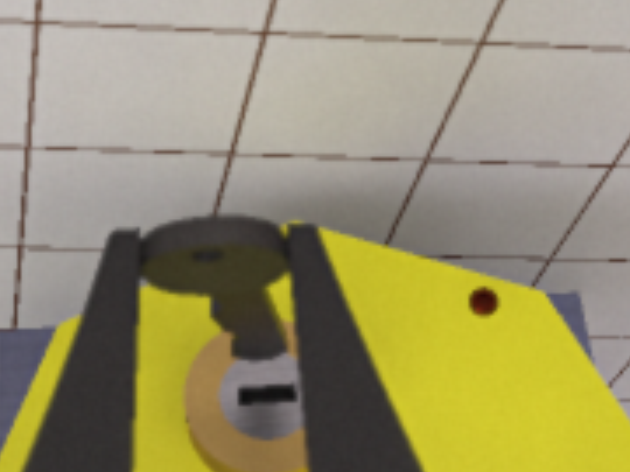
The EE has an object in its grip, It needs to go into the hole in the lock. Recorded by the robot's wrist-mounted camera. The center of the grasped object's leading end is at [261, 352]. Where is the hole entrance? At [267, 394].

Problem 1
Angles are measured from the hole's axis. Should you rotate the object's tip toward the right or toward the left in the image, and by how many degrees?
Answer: Toward the left, 7.7°
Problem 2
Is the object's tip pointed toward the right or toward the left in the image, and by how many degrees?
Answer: Toward the right, 7.7°
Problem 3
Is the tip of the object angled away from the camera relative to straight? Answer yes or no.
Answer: yes
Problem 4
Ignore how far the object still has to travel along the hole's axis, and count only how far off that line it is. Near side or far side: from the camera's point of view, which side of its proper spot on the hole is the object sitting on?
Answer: Far side
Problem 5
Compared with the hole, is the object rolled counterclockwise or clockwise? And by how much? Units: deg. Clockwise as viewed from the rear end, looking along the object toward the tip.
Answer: 1.0° clockwise
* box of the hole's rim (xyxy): [237, 383, 297, 405]
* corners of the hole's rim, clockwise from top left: [237, 387], [295, 383], [297, 401], [238, 405]
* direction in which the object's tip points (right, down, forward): [0.14, 0.42, 0.89]
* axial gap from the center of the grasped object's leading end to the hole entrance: 10.4 mm
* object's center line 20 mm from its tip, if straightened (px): [259, 289]
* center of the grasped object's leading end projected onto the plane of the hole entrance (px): [262, 381]
